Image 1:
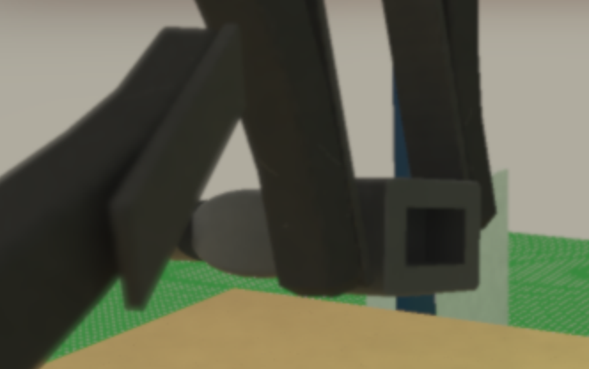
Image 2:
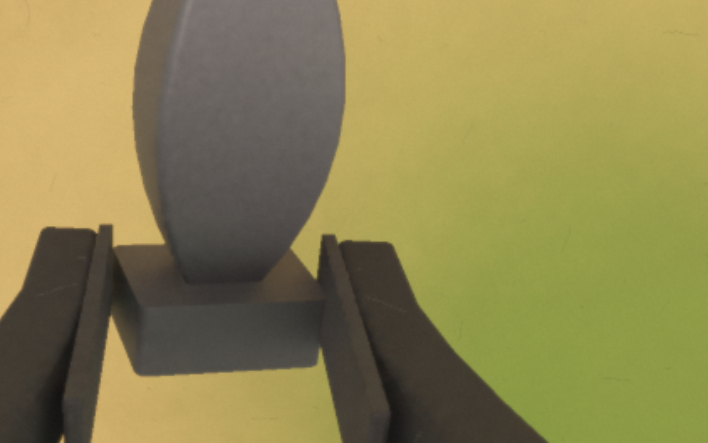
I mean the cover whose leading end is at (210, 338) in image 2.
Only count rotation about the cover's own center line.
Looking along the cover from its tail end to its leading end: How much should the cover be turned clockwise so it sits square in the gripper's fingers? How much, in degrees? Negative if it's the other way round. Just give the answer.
15
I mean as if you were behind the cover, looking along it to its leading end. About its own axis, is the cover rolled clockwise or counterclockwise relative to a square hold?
counterclockwise
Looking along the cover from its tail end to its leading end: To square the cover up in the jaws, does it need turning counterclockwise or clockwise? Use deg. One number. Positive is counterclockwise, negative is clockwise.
-15
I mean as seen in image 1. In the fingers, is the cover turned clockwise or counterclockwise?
clockwise
